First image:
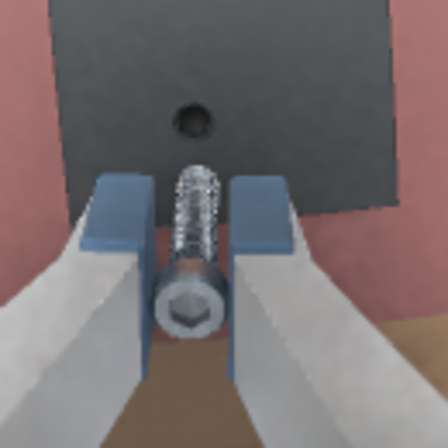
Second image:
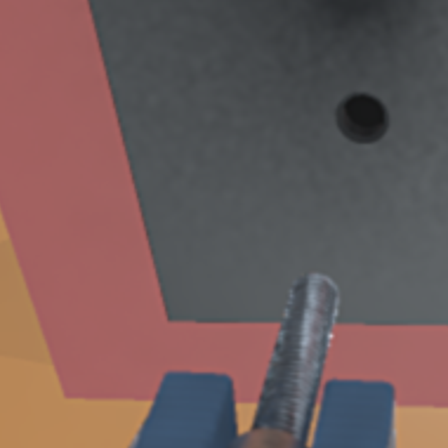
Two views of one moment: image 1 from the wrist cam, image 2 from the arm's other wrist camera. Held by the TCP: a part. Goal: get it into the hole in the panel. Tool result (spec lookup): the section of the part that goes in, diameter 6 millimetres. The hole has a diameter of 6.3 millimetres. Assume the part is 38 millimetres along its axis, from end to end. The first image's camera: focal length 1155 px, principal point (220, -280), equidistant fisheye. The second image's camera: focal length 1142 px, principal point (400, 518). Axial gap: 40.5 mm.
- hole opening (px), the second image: (362, 118)
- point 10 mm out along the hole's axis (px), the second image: (351, 151)
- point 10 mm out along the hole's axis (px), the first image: (195, 139)

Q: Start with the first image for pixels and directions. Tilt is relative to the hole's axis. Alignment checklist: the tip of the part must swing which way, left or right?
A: left

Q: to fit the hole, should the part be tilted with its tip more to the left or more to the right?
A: left
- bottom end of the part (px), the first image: (198, 182)
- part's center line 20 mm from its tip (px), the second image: (291, 387)

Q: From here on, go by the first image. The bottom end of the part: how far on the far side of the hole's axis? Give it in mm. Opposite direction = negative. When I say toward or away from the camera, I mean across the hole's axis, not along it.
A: -2.9
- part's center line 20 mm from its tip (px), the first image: (194, 241)
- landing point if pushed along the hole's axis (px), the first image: (193, 107)
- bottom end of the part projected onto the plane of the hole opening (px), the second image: (363, 137)
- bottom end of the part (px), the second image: (315, 293)

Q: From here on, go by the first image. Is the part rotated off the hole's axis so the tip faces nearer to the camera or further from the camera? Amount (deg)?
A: 4° nearer

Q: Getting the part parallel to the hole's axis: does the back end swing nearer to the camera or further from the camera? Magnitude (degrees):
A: 4° nearer
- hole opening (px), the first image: (194, 122)
